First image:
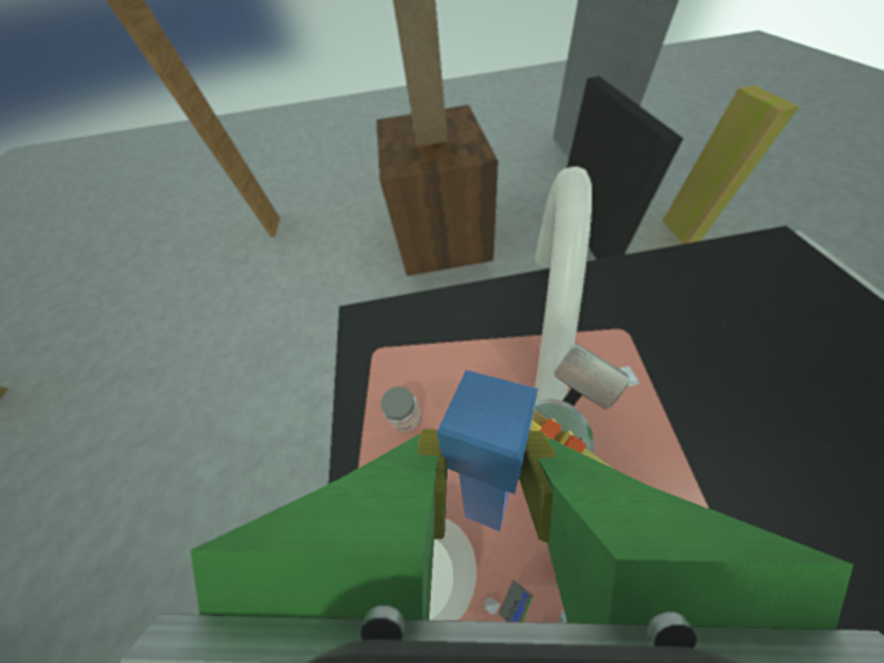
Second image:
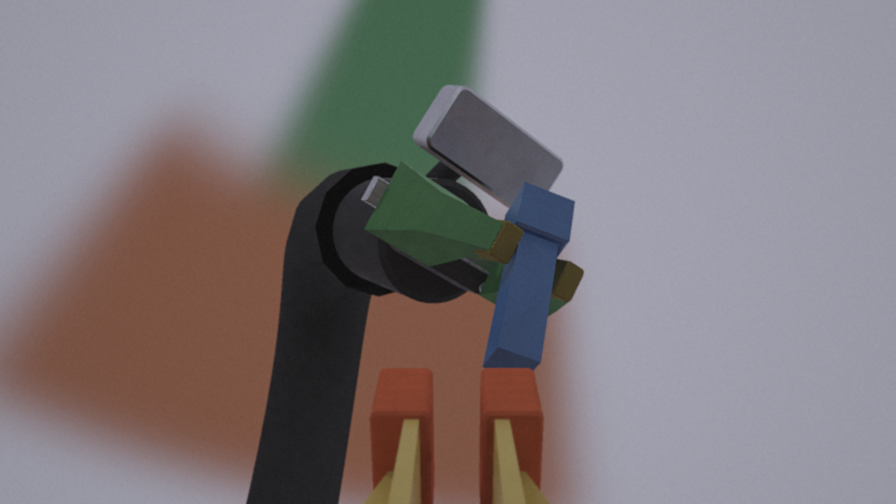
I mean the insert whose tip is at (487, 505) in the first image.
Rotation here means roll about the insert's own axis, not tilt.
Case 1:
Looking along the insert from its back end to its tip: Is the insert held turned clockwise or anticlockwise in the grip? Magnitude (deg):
clockwise, 21°
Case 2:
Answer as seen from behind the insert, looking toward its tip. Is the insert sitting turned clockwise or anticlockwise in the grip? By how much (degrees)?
clockwise, 21°
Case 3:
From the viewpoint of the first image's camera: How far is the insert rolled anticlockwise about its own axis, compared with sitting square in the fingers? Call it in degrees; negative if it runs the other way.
-21
